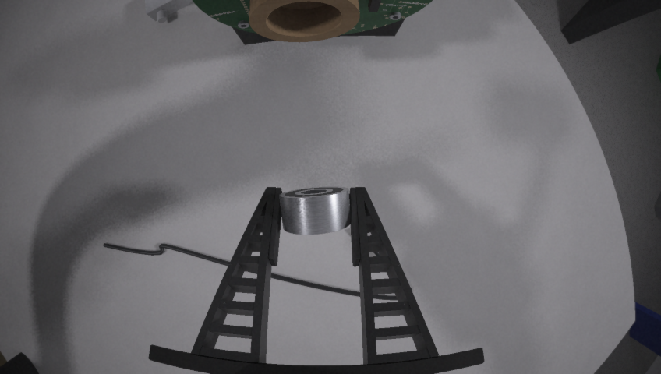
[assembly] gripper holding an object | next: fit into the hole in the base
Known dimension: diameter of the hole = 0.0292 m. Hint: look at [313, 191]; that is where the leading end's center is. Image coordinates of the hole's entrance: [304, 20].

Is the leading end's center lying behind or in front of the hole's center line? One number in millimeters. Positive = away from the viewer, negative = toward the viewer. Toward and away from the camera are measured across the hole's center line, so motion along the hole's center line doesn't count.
13.1

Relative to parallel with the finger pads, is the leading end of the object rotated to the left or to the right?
Left
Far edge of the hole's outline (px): [305, 35]
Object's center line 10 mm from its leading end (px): [316, 215]
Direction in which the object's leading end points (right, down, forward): [-0.08, -0.99, -0.13]
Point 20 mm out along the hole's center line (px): [306, 66]
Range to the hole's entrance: 11.6 cm
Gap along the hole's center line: 68.5 mm
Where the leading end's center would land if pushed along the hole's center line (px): [305, 34]
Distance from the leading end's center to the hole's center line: 13.1 mm
